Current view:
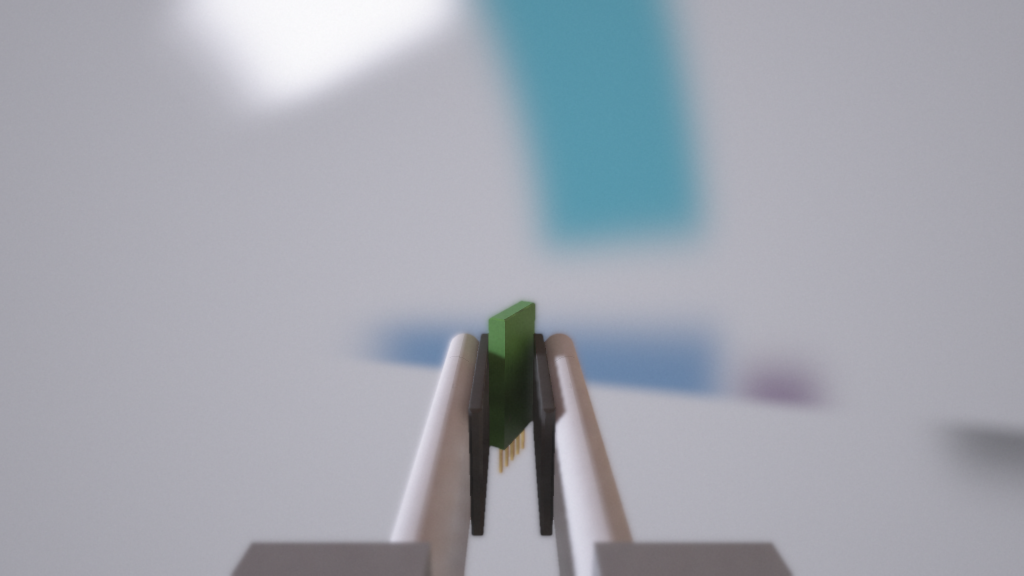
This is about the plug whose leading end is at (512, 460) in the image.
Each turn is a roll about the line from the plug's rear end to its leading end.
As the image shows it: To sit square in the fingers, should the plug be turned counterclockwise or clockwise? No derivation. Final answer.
counterclockwise
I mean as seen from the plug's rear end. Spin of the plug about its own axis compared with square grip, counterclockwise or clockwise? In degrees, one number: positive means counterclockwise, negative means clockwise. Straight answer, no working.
-27
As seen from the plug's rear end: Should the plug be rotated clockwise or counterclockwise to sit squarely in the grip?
counterclockwise
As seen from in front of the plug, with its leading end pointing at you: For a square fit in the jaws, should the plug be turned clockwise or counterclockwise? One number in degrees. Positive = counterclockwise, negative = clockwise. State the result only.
-27
